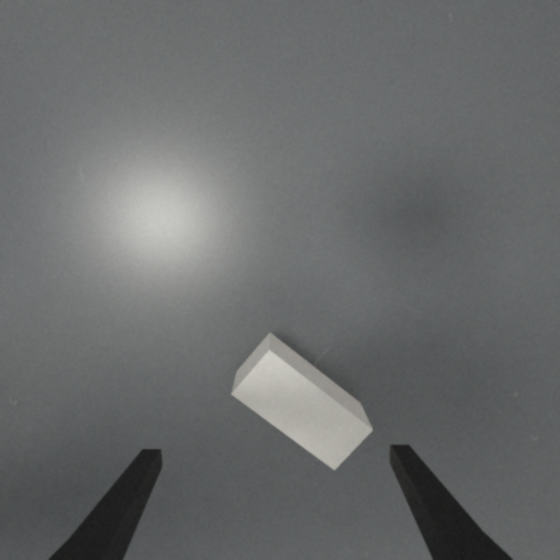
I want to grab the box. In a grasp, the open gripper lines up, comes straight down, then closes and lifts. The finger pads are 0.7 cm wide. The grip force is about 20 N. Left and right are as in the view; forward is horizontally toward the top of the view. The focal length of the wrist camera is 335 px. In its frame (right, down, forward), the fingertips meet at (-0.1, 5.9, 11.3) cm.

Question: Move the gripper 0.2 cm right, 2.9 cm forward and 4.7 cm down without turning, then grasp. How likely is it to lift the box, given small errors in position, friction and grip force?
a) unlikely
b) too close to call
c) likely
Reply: a
